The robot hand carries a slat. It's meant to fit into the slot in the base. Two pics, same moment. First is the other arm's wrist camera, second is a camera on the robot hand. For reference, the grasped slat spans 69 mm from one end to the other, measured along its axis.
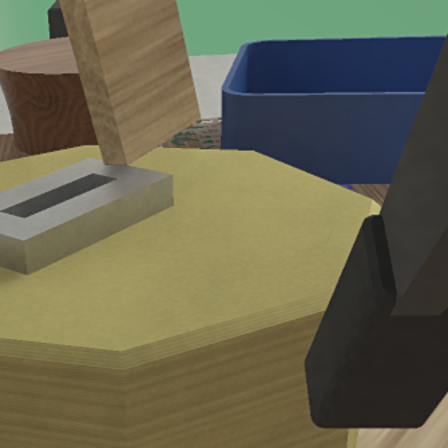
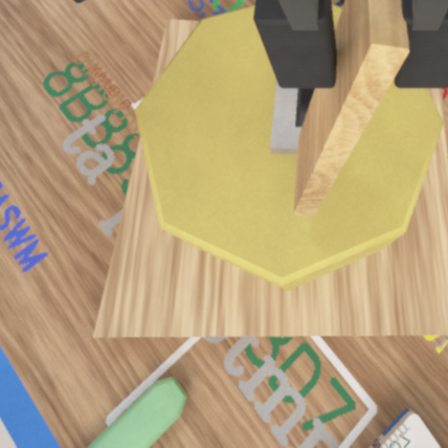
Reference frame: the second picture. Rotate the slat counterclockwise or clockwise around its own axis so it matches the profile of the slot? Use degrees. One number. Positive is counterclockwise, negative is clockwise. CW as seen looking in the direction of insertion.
0.0

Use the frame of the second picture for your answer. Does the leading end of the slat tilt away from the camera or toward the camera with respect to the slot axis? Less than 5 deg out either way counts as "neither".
toward

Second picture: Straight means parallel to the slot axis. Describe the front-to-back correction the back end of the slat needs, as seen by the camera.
Leaning toward the camera

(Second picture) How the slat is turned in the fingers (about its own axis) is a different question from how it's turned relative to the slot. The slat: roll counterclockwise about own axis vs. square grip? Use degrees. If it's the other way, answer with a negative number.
1.5

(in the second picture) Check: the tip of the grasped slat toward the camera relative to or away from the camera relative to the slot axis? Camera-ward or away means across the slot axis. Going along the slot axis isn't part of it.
toward

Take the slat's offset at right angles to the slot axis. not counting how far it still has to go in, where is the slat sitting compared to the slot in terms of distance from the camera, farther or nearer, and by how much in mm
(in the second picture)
nearer, 24.2 mm

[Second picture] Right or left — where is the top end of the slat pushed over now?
It is pushed over to the right.

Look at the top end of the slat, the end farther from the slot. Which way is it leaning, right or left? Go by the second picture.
Right
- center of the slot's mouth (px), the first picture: (60, 194)
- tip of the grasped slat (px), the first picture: (154, 142)
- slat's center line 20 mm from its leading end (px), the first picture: (124, 20)
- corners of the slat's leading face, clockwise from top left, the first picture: (104, 165), (178, 120), (201, 119), (127, 165)
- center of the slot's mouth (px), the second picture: (307, 92)
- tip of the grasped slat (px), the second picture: (305, 175)
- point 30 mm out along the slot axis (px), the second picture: (307, 38)
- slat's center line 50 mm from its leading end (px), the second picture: (352, 66)
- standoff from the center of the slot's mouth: 1.8 mm
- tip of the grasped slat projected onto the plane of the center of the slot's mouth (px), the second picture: (305, 177)
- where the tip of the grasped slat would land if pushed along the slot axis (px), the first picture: (154, 152)
